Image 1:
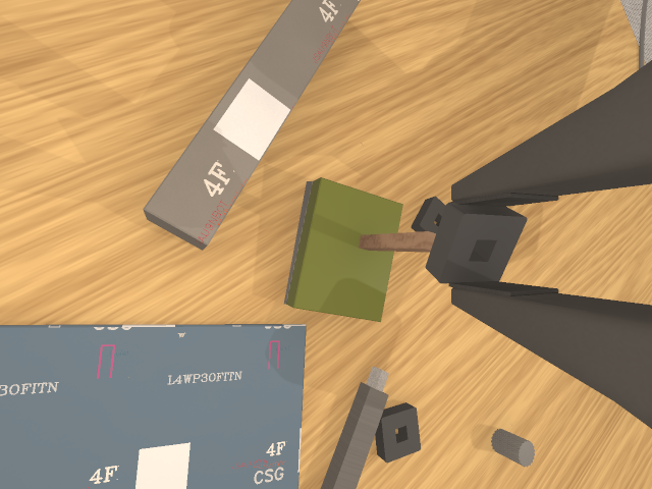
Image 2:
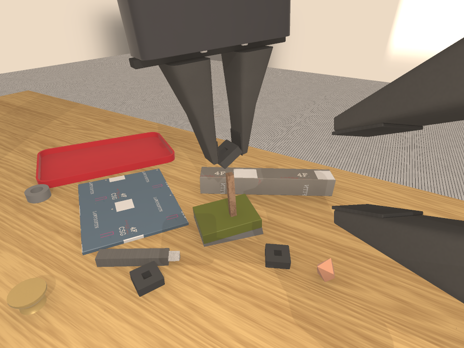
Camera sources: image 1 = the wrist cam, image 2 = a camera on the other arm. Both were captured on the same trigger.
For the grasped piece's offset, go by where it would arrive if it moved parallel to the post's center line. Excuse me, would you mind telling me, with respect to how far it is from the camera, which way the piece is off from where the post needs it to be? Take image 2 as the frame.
Too far from the camera

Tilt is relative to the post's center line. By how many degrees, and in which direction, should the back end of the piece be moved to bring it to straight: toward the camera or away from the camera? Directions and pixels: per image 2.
9°, away from the camera

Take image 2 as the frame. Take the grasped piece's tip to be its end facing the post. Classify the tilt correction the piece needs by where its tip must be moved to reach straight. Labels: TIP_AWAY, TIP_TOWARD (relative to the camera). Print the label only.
TIP_TOWARD

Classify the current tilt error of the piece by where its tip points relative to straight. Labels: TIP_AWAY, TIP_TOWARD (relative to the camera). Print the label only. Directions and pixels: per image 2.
TIP_AWAY

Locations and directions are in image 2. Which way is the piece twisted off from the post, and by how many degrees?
Counterclockwise, 13°

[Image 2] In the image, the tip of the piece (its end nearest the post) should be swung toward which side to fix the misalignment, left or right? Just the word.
left

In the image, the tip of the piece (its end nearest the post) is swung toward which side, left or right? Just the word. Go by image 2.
right
